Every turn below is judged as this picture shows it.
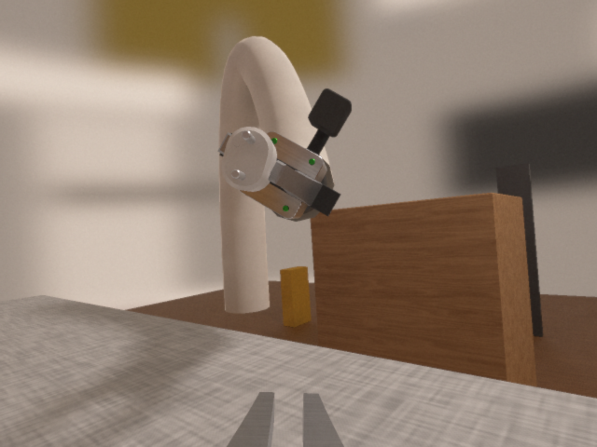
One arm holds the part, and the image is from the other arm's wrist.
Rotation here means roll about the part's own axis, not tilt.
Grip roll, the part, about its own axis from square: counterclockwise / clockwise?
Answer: counterclockwise
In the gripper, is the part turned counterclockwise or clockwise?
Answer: counterclockwise
